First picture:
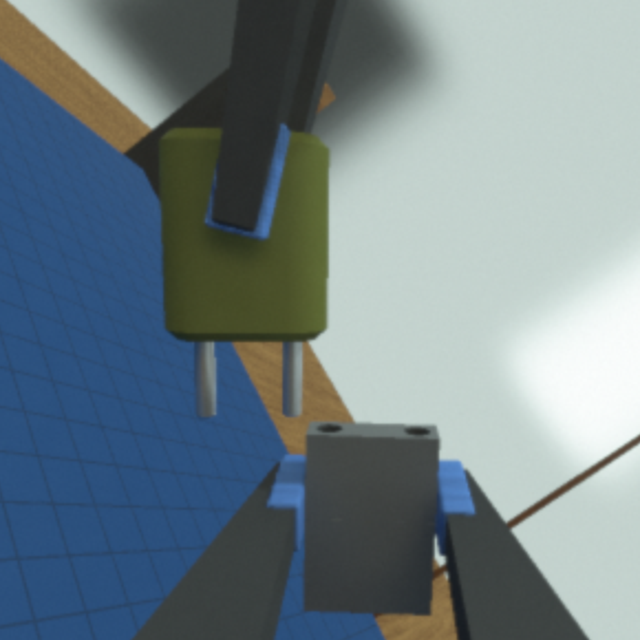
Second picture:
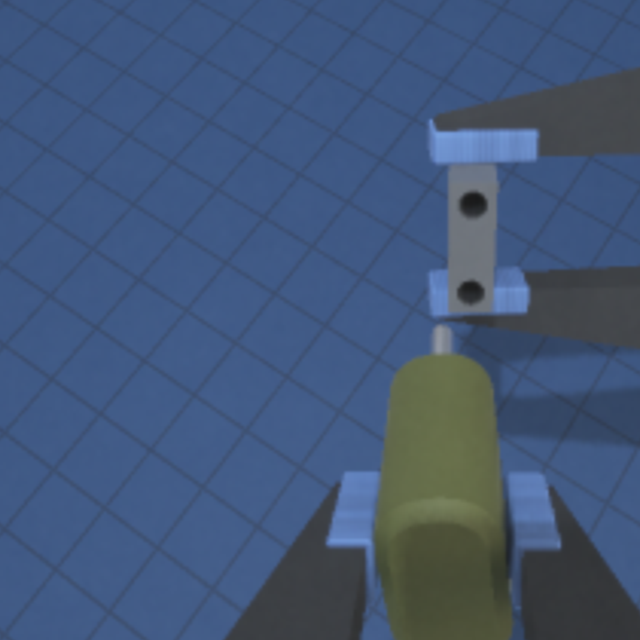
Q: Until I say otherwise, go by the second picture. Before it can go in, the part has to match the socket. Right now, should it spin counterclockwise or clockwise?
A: clockwise

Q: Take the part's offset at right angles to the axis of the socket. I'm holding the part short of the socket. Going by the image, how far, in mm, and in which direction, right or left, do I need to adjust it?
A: 6 mm, right

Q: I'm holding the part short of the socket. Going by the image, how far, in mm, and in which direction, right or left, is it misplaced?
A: 6 mm, left

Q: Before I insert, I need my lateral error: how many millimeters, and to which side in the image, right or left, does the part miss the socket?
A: 6 mm, left

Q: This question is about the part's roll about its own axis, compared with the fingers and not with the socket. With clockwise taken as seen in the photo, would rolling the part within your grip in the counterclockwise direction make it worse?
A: Yes

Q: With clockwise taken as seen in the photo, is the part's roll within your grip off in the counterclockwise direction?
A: Yes

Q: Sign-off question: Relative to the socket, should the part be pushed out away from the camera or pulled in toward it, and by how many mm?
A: In toward the camera, 28 mm
